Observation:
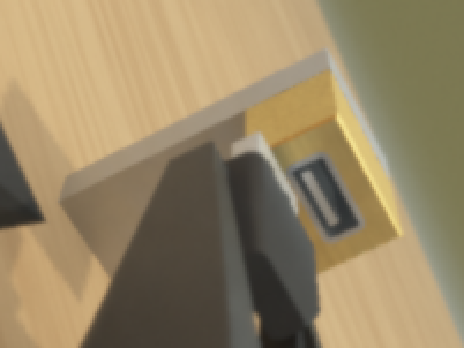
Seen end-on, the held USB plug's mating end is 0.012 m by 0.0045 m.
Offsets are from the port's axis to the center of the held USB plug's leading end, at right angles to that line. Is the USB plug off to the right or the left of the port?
It's off to the left.

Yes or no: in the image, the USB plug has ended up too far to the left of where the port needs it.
Yes

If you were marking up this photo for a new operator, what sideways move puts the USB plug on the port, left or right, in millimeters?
Right, 8.5 mm

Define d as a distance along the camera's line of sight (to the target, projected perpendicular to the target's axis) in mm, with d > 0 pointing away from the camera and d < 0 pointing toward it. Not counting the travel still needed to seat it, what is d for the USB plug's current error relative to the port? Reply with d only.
-6.4

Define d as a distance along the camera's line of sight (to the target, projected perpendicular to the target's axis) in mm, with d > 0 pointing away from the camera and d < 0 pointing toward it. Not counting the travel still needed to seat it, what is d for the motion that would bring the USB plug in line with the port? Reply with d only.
6.4
